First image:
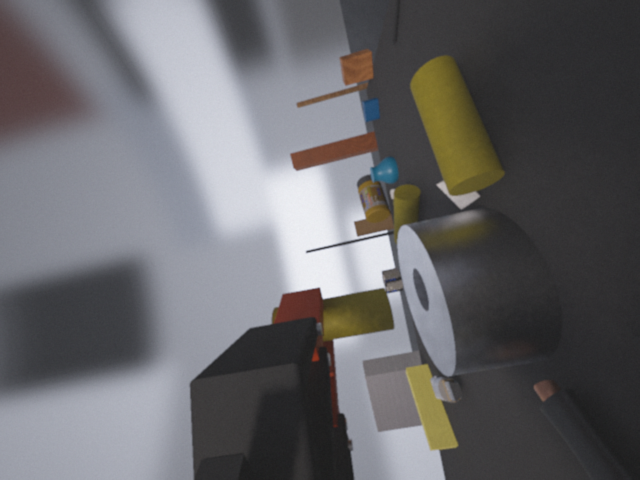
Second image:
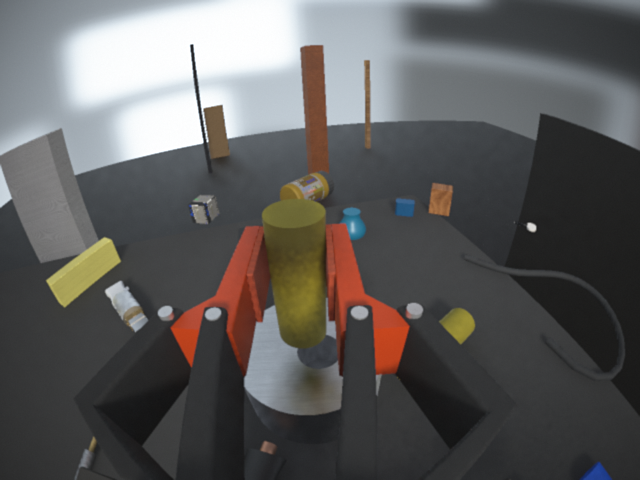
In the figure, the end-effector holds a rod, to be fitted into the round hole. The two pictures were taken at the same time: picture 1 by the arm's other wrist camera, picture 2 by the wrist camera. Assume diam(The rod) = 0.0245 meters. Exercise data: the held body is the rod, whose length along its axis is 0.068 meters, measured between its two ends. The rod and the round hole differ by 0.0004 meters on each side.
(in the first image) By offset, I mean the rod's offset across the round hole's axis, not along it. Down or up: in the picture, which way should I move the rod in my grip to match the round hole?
up
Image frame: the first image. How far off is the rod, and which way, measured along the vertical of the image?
6.7 mm toward the bottom
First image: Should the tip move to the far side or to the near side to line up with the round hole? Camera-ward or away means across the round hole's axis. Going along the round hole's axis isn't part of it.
Near side
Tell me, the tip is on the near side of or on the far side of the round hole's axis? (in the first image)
Far side
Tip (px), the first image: (388, 307)
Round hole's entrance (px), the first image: (420, 289)
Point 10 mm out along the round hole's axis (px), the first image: (403, 292)
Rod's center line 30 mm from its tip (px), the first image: (338, 316)
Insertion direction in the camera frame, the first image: [0.97, -0.22, -0.09]
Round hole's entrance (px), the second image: (319, 350)
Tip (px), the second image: (303, 330)
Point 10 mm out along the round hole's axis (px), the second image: (318, 339)
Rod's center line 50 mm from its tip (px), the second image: (296, 250)
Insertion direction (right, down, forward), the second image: [0.05, 0.85, 0.53]
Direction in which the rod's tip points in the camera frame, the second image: [0.02, 0.84, 0.54]
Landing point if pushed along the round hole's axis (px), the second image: (306, 352)
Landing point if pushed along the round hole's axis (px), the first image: (422, 301)
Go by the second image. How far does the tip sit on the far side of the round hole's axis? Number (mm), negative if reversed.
-0.6
